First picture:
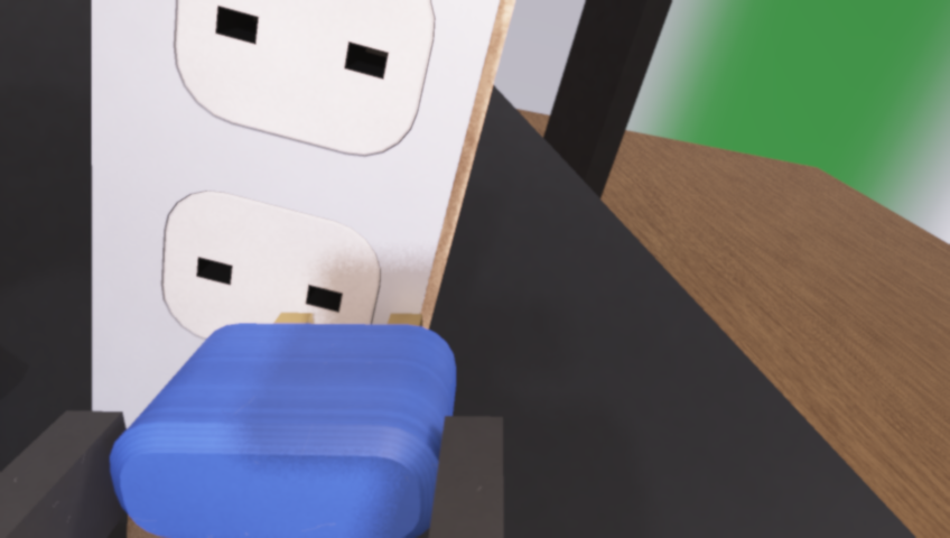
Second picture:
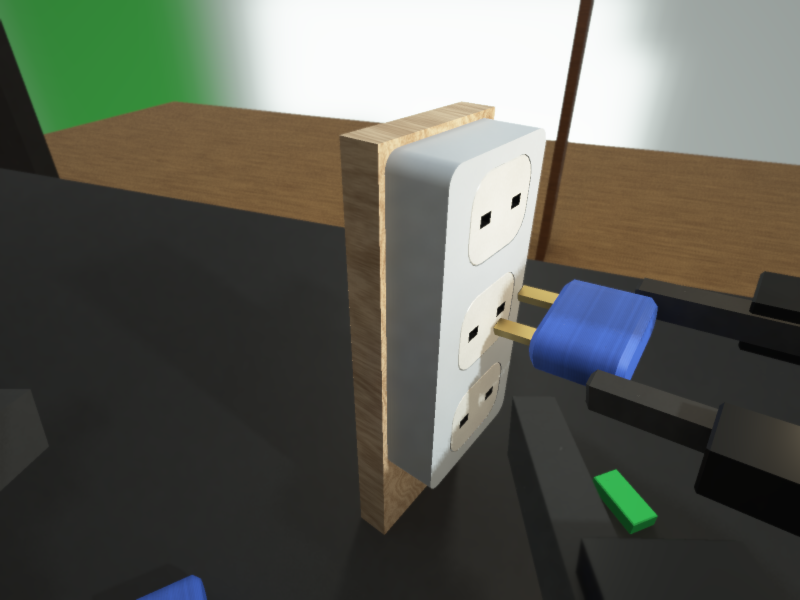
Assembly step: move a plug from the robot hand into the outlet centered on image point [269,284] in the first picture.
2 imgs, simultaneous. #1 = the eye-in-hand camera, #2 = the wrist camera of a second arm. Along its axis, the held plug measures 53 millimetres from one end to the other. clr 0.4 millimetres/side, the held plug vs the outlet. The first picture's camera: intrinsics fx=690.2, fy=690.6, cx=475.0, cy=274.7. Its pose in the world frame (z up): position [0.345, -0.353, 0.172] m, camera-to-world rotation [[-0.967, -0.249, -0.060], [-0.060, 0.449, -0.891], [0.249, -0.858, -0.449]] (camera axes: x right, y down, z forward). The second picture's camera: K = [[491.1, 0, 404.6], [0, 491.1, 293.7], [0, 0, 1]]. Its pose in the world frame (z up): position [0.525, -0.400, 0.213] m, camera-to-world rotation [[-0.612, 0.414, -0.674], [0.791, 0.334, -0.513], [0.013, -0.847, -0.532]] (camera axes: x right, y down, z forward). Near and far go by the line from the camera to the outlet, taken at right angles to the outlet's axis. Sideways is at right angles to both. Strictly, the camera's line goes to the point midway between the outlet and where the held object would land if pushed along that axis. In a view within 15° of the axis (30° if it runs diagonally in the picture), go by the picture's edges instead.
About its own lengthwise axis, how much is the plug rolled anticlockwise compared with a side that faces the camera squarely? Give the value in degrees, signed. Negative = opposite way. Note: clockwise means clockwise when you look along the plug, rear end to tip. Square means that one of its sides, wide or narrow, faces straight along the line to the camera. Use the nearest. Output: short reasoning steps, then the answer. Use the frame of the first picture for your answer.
Across its tip, its midline runs from (282, 320) to (423, 321)
Square to the camera, that would run from (286, 291) to (416, 349)
So it's rolled about 26° anticlockwise
Answer: +26

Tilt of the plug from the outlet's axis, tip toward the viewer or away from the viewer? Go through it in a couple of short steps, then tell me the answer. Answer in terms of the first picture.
If it were straight, the plug would be seen about 33° from end-on
It's seen about 28° from end-on
Its rear end leans 33 - 28 = 5° toward the viewer, so its tip points away from the viewer
Answer: away

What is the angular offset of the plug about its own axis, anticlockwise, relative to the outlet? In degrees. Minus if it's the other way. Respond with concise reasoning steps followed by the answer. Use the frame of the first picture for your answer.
Across its tip, its midline runs from (282, 320) to (423, 321)
Matched to the outlet, that would run from (283, 303) to (421, 338)
So it's rolled about 15° anticlockwise
Answer: +15
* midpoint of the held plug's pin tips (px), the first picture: (352, 321)
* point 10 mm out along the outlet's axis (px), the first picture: (251, 309)
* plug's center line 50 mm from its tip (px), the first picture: (278, 480)
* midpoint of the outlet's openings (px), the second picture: (487, 320)
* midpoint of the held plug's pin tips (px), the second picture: (508, 308)
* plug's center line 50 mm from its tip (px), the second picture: (631, 344)
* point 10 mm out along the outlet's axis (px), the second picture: (510, 330)
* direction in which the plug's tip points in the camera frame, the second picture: [-0.79, -0.25, 0.56]
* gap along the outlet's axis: 0.7 mm
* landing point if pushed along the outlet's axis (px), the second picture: (507, 308)
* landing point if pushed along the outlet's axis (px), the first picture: (353, 319)

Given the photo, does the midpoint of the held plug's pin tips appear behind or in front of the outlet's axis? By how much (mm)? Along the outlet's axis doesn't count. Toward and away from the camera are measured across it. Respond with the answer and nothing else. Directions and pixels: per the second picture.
behind, 15.9 mm

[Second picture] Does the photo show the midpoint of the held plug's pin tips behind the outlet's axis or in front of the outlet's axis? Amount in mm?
behind, 15.9 mm

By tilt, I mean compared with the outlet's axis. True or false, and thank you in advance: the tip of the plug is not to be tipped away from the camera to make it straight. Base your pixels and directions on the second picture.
True

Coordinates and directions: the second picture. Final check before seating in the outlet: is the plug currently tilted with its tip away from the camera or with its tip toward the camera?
It is tilted with its tip 3° away from the camera.
